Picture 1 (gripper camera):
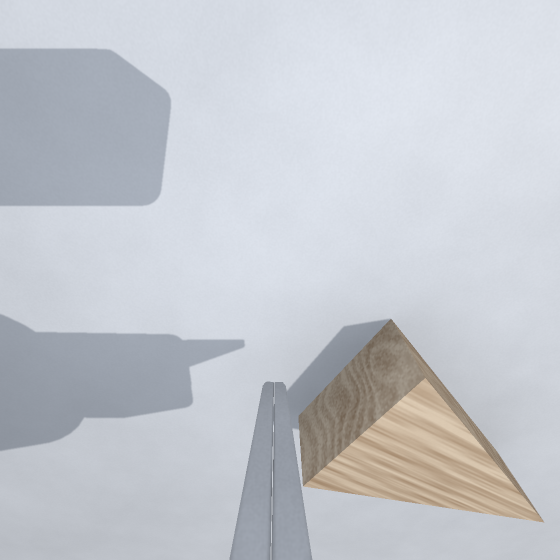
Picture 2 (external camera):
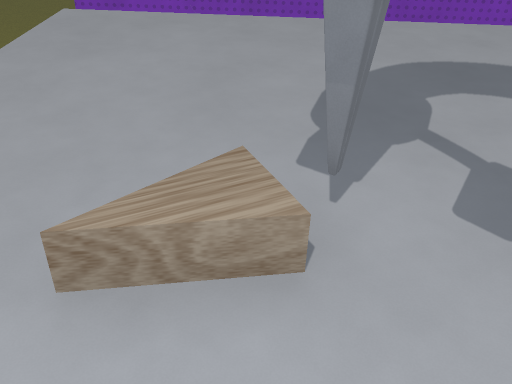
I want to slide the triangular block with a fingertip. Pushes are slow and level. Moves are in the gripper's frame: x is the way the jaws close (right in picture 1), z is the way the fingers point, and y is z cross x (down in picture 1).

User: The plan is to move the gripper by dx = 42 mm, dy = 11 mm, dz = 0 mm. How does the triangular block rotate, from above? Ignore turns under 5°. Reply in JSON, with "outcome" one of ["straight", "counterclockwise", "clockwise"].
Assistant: {"outcome": "clockwise"}

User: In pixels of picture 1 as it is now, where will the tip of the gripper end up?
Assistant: (396, 410)

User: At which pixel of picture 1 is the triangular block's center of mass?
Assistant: (411, 432)
